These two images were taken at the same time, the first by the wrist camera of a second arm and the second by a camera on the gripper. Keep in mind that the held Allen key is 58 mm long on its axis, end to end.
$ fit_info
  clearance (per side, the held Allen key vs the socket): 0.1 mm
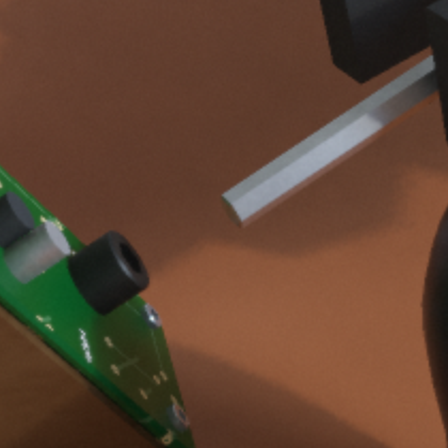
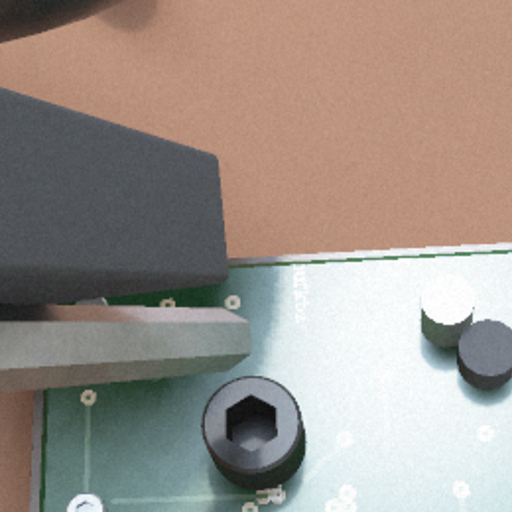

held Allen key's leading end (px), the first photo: (229, 213)
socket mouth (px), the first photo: (130, 258)
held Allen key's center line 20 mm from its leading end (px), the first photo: (346, 135)
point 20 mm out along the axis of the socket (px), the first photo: (243, 183)
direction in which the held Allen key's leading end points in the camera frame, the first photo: [-0.83, 0.55, 0.02]
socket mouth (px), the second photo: (251, 422)
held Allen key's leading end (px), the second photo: (226, 339)
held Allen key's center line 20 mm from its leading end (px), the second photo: (135, 343)
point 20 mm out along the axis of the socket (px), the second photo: (229, 361)
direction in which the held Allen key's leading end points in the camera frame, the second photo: [0.37, 0.01, 0.93]
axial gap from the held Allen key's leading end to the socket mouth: 1.65 cm
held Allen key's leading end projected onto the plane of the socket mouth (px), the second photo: (245, 392)
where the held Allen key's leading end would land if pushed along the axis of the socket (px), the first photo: (136, 274)
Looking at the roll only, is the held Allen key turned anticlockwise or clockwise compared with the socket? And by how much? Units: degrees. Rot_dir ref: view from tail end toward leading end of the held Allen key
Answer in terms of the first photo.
0°
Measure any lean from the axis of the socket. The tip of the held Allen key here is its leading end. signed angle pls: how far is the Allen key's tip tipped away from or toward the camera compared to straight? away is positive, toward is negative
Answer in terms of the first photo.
-24°
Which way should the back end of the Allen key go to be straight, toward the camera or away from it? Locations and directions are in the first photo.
Toward the camera, by 24°.
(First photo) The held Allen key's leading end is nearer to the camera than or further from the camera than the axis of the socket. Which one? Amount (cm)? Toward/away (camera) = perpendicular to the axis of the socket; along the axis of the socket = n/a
0.21 cm nearer
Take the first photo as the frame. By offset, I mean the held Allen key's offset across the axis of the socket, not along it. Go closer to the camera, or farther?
Farther.
